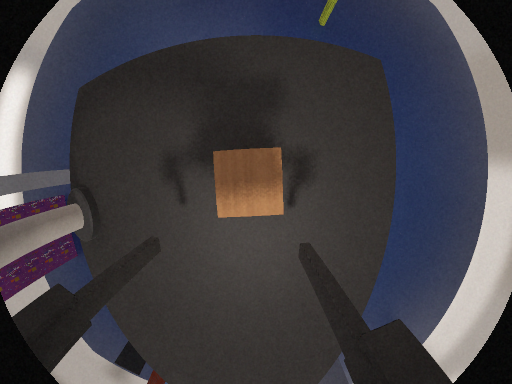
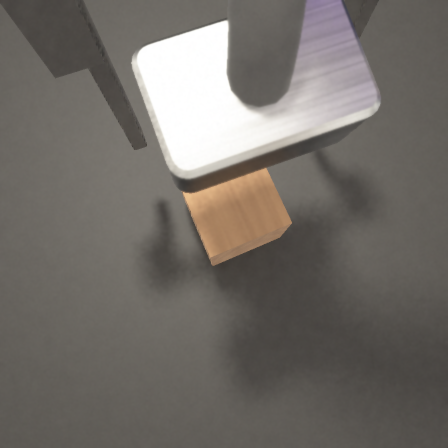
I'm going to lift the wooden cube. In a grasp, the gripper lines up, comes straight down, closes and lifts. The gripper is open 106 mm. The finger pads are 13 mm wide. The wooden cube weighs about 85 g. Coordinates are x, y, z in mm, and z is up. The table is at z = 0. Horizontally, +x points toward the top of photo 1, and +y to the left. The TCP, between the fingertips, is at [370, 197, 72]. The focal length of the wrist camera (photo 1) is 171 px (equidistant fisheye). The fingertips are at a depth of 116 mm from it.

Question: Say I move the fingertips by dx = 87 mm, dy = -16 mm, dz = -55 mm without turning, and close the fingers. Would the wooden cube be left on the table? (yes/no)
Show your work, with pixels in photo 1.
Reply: Open fingertips: [196, 139] and [303, 140]
Their height above the table: 17 mm
Way in: clear.
Between the pads: nothing. They close 7 mm to the side of it.
Answer: yes

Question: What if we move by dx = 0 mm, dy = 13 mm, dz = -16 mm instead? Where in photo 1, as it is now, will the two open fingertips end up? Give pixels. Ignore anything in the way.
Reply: [157, 235] and [278, 241]

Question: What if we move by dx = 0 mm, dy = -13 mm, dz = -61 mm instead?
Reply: [198, 222] and [296, 223]
